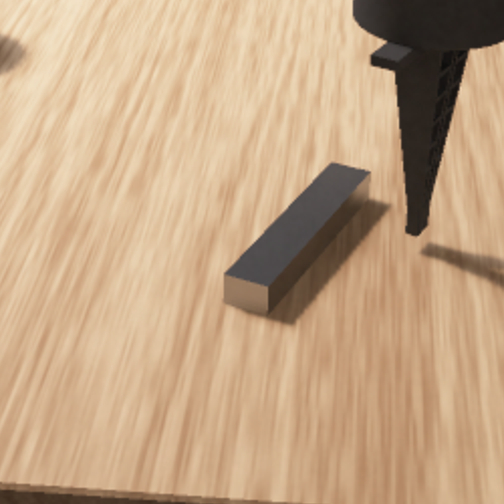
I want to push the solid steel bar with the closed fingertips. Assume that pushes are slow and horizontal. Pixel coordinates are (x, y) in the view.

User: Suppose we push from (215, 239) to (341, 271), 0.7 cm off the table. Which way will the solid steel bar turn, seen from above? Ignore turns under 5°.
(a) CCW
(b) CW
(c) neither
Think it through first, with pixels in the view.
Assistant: In the view, it goes mostly right.
The center of mass is at (301, 233).
The push's line passes below the center of mass.
Pushing right, below the center of mass, turns it counterclockwise.
Answer: a
